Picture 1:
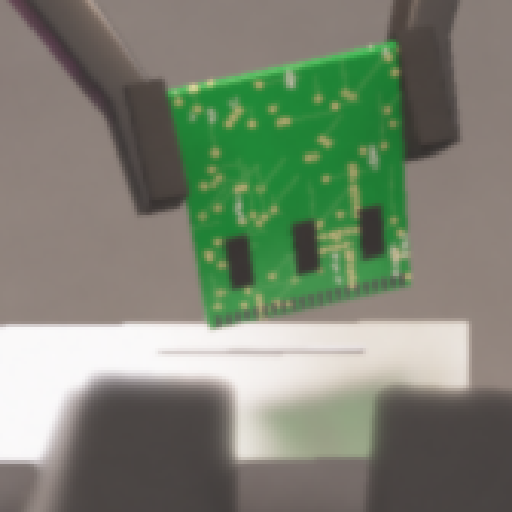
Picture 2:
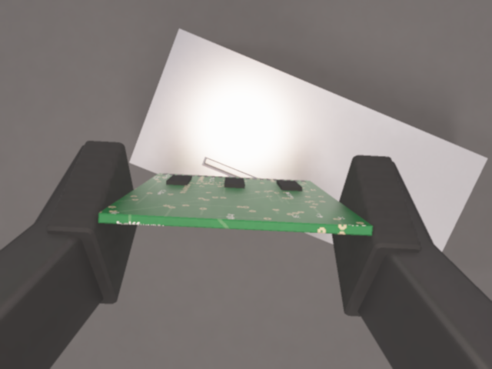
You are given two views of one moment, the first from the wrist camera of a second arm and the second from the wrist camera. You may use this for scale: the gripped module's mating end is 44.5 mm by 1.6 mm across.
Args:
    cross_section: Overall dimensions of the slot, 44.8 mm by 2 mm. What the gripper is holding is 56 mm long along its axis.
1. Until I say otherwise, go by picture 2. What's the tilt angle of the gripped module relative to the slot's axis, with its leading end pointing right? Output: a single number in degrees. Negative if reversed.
-1.0
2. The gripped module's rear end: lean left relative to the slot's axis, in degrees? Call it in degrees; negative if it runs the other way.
-1.0
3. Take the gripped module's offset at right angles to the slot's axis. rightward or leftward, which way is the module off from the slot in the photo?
leftward
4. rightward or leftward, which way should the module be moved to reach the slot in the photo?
rightward
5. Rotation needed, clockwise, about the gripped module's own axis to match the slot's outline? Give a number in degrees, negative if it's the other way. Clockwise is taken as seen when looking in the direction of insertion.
19.2
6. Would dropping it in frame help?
Yes
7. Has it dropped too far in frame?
No
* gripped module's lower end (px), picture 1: (310, 307)
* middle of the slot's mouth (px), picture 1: (260, 351)
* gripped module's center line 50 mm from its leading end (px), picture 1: (285, 95)
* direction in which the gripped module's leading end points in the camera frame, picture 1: [0.09, 0.72, 0.69]
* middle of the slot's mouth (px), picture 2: (269, 187)
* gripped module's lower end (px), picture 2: (234, 179)
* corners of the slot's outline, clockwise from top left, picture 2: (205, 158), (333, 210), (331, 215), (203, 164)
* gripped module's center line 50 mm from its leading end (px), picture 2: (236, 216)
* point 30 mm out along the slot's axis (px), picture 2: (277, 204)
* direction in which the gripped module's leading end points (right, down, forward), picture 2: [-0.02, -0.14, 0.99]
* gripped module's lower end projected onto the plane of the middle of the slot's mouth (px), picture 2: (235, 175)
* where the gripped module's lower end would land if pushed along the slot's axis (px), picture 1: (314, 349)
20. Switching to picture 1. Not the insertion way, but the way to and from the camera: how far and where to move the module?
1.4 mm farther from the camera
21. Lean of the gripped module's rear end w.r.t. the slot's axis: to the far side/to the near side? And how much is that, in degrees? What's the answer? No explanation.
far side, 0.1 deg
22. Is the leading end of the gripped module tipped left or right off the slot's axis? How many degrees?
right, 1.1 deg
